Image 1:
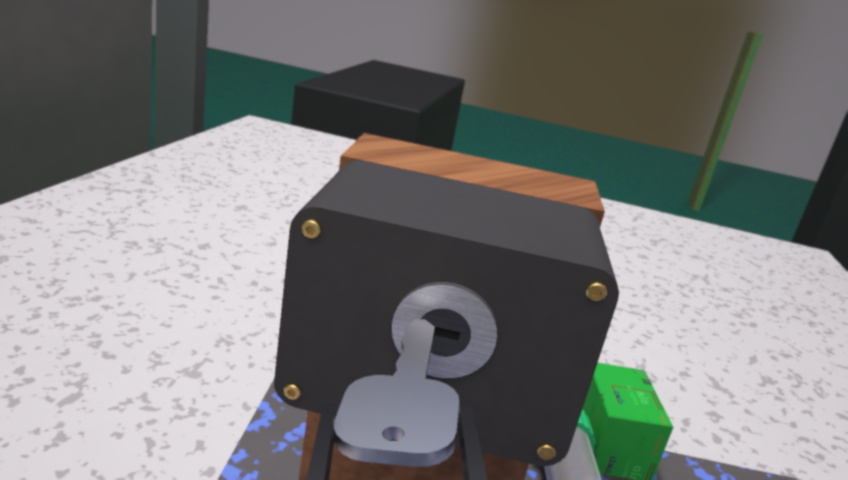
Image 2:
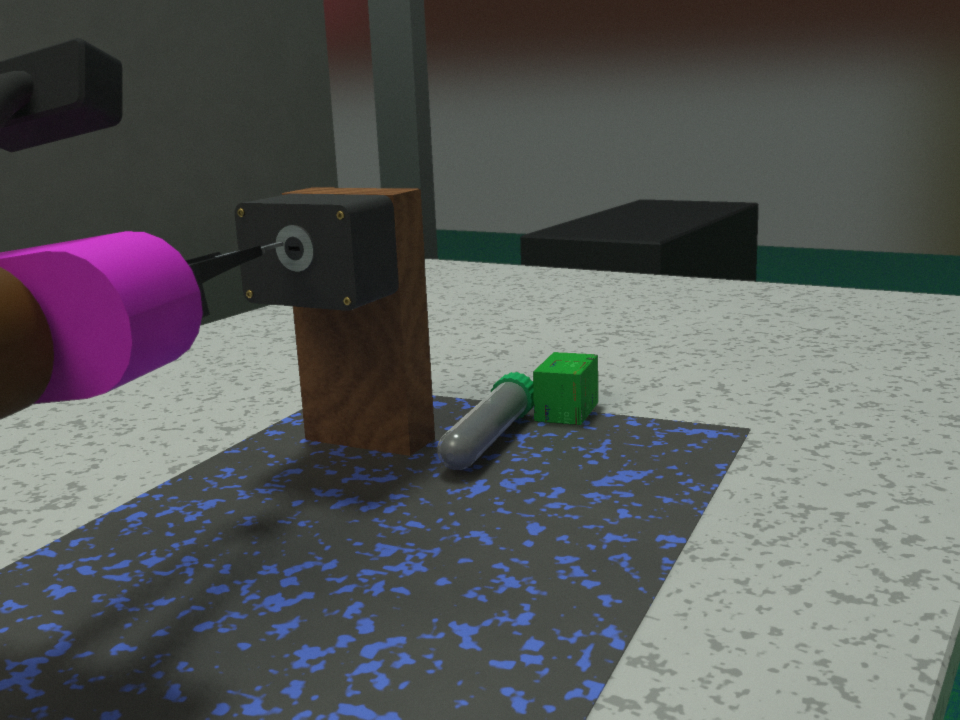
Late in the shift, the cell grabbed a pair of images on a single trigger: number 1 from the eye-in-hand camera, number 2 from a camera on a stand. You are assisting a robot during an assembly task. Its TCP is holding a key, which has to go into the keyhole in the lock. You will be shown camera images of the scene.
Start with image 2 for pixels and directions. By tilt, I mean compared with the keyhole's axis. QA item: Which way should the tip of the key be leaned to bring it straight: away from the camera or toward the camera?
The tip should be leaned 2° toward the camera.

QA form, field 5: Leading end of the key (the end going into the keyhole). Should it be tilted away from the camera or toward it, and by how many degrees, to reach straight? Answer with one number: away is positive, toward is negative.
-2°

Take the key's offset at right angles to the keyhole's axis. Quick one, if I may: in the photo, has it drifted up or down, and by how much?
Up, 4 mm

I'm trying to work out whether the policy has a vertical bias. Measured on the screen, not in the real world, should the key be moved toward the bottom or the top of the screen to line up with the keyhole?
Bottom

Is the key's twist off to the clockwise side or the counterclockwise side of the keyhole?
counterclockwise

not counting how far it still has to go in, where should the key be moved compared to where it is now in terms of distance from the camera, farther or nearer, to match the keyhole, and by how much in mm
nearer, 5 mm

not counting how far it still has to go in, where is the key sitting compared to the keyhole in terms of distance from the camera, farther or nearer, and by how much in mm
farther, 5 mm
